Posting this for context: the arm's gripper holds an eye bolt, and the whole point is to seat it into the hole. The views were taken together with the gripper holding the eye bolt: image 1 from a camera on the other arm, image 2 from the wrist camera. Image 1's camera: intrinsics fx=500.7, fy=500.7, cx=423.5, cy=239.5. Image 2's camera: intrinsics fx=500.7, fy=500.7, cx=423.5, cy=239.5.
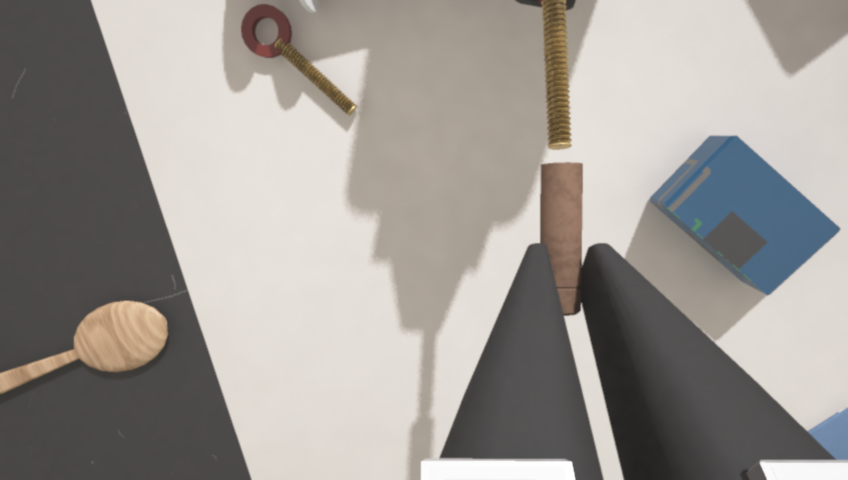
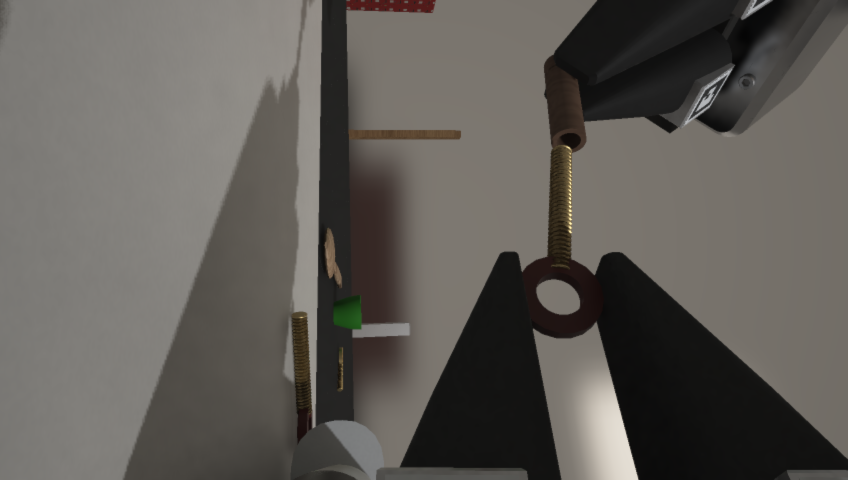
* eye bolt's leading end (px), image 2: [561, 151]
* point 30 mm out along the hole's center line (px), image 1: [563, 12]
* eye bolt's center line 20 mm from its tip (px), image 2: [560, 219]

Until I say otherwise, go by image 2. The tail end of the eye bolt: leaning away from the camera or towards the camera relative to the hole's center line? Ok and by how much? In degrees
0°

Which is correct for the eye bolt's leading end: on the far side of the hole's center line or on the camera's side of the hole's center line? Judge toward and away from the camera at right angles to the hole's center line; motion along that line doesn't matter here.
camera's side
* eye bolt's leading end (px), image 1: [559, 147]
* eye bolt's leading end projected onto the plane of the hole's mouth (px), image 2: [560, 140]
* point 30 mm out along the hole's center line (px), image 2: [581, 243]
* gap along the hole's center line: 3.6 mm
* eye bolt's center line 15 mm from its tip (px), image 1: [556, 75]
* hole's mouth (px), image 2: [568, 141]
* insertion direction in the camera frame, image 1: [0.00, 1.00, 0.05]
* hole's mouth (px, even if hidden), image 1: [561, 164]
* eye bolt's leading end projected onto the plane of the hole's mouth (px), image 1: [559, 165]

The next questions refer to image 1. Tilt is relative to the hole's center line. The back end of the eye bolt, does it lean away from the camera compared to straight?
Yes

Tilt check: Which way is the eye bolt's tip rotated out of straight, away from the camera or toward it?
The tip is rotated 4° toward the camera.
